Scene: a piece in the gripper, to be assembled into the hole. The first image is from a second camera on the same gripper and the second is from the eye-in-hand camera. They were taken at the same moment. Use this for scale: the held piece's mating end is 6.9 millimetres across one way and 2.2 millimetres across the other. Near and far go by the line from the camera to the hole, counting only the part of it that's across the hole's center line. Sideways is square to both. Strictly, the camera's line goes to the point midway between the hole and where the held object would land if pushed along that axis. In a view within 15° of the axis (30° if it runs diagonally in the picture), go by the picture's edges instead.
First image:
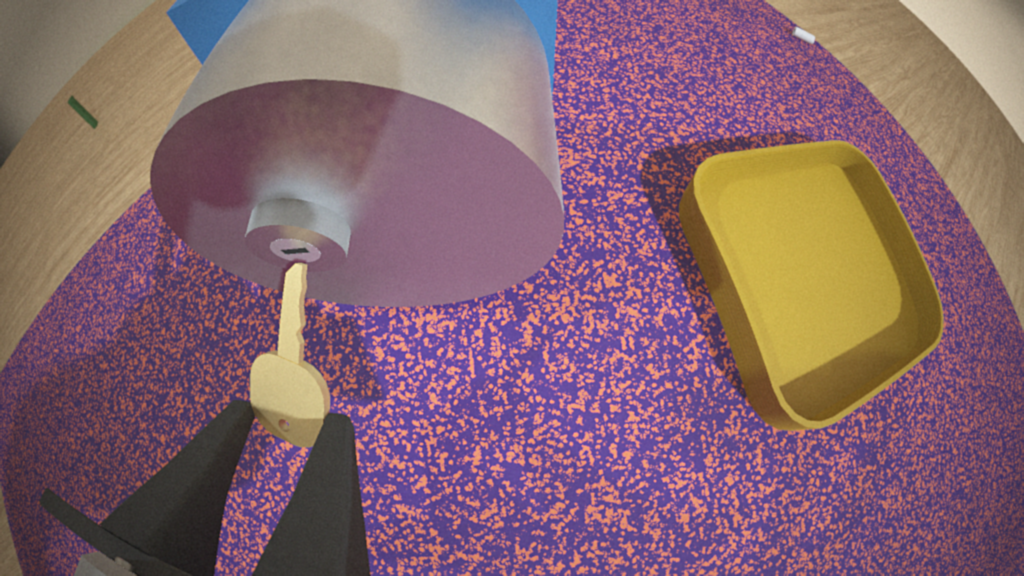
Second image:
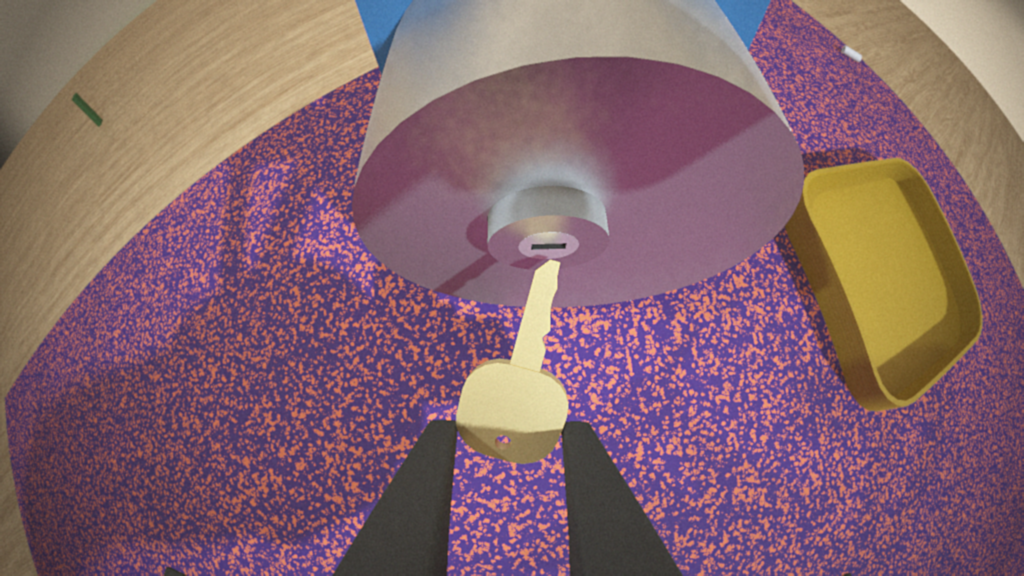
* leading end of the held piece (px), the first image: [301, 264]
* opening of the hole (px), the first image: [295, 251]
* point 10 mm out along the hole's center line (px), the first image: [288, 290]
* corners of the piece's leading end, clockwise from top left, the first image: [295, 263], [300, 262], [307, 264], [302, 265]
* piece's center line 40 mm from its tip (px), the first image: [287, 409]
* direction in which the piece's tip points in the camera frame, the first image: [0.26, -0.95, -0.16]
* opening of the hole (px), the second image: [548, 246]
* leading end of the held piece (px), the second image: [555, 261]
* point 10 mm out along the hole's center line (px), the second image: [551, 290]
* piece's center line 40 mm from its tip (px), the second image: [508, 424]
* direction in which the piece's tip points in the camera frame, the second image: [0.26, -0.95, -0.16]
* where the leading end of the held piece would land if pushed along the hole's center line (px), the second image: [554, 250]
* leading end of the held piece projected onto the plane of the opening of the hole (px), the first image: [303, 254]
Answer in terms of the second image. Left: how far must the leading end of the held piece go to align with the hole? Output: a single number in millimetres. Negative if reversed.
1.1
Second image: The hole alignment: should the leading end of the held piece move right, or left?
left
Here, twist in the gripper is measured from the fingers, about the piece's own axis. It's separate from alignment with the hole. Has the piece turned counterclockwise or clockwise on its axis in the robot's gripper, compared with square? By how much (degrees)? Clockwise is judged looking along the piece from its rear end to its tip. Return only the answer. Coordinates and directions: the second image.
counterclockwise, 6°
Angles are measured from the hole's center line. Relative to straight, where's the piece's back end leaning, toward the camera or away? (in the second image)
It's leaning away from the camera.
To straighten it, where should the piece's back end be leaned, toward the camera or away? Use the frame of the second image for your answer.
It should be leaned toward the camera.
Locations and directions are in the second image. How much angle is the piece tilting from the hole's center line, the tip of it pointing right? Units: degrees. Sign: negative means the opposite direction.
19
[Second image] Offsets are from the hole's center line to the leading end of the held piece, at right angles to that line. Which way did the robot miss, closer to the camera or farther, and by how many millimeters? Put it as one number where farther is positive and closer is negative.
+2.0 mm
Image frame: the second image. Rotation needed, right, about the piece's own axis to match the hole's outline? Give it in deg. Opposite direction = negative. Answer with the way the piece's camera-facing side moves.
0
